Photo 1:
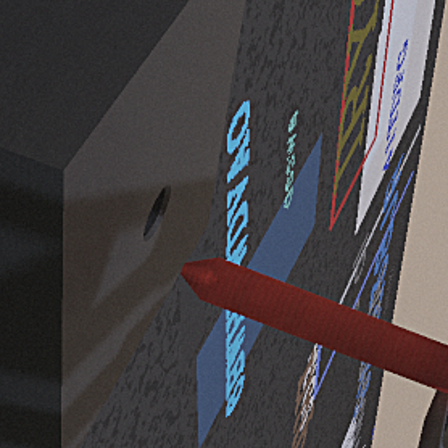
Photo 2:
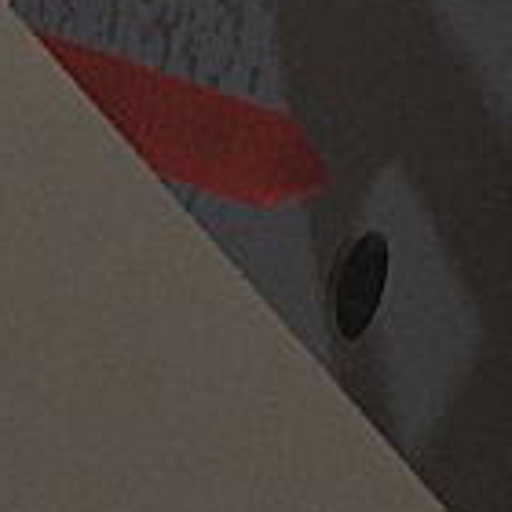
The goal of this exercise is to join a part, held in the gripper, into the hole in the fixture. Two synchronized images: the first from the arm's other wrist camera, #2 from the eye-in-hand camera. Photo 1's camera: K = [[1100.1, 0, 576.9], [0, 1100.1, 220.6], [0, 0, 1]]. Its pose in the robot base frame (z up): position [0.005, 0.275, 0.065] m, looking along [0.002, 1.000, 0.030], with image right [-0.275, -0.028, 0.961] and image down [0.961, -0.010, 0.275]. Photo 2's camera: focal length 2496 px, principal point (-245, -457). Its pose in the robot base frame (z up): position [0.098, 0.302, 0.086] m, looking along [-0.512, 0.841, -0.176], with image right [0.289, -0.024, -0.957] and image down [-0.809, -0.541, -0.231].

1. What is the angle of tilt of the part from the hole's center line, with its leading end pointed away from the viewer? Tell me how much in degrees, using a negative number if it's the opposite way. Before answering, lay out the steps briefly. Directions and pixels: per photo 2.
If it were straight, the part would be seen about 65° from end-on
It's seen about 63° from end-on
Its rear end leans 65 - 63 = 2° toward the viewer, so its leading end points away from the viewer
So: 2
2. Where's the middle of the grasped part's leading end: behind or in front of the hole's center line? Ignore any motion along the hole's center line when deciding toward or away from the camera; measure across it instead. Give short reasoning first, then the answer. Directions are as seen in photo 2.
Photo 2: leading end at (322, 178), hole at (355, 281)
Photo 1: leading end at (183, 268), hole at (157, 213)
Let g be the gap along the axis, d the offset away from photo 2's camera, and s the offset downward in photo 2
s ≈ -4.1 mm
In photo 2 it looks 2.8 mm out along the axis: 0.9 g + 0.43 d + 0.01 s = 2.8
In photo 1 it looks 4.3 mm across the axis (down is positive): -0.73 d - 0.68 s = 4.3
Solving: g = 4.1 mm, d = -2.1 mm
So: In front
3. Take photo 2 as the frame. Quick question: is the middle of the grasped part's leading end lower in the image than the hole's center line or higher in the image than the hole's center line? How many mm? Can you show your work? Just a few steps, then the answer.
Leading end at (322, 178), hole at (355, 281)
Gap along the axis ≈ 4.1 mm
Pushed straight in, it lands at (398, 205)
Its miss has a component of 86.2 px toward the top of the picture
Scale that way ≈ 20.98 px/mm
Offset = 86.2 / 20.98 = 4.1 mm
So: Higher, 4.1 mm
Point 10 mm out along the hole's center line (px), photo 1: (254, 249)
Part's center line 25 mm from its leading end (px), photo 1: (417, 357)
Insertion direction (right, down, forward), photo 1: [-0.92, -0.36, -0.13]
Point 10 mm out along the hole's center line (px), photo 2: (171, 214)
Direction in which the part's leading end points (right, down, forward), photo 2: [0.92, 0.34, 0.18]
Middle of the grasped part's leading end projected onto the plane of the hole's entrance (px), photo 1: (143, 253)
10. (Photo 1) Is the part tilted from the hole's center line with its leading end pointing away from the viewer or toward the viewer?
Away
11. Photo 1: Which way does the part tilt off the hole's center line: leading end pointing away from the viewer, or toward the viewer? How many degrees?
Away, 3 degrees
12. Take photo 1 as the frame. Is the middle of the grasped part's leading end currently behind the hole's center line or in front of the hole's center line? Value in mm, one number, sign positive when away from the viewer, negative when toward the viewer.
1.7
